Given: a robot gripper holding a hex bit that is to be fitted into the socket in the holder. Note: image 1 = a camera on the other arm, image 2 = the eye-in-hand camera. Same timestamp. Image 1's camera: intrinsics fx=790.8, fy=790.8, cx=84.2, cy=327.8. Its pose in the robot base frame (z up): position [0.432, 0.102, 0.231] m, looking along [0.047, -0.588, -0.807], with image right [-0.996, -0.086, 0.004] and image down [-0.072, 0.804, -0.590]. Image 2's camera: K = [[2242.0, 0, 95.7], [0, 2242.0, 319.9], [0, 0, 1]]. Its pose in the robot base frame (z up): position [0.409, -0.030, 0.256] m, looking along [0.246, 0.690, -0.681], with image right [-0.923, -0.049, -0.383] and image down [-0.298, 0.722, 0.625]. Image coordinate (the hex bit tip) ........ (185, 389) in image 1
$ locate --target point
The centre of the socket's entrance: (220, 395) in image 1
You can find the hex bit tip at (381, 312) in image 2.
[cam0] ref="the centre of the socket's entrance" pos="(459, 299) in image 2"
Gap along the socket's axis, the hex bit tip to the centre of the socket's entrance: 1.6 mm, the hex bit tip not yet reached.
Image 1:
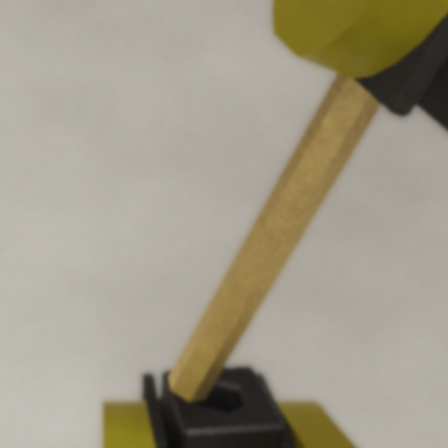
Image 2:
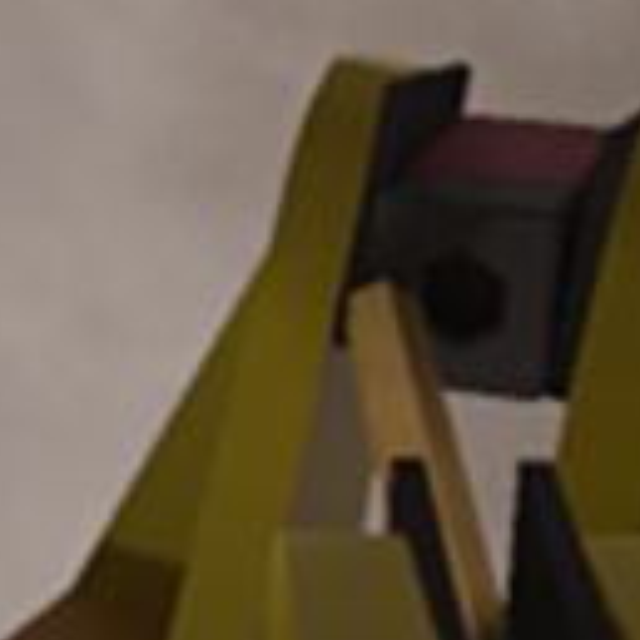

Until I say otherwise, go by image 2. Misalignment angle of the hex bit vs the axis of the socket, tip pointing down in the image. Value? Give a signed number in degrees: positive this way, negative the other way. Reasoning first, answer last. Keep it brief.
Tip at (381, 312)
10 mm back along its center line: (399, 386)
If it were straight, that would be at (336, 364)
The difference has a component of 18.7 px down in the image
At about 17.63 px/mm, that's 18.7 / 17.63 = 1.1 mm
Its rear end leans asin(1.1 / 10) = 6° that way, so its tip points up in the image
=> -6
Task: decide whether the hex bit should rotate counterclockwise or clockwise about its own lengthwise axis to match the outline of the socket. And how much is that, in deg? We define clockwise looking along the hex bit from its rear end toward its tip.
3° counterclockwise
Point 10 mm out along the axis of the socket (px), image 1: (230, 312)
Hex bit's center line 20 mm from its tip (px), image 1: (279, 226)
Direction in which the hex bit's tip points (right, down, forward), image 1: [-0.36, 0.77, 0.53]
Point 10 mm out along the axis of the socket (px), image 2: (419, 350)
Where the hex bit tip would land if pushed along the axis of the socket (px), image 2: (388, 305)
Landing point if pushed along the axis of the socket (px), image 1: (184, 402)
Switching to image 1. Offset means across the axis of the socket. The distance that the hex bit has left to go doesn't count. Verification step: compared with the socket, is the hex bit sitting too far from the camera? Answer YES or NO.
NO
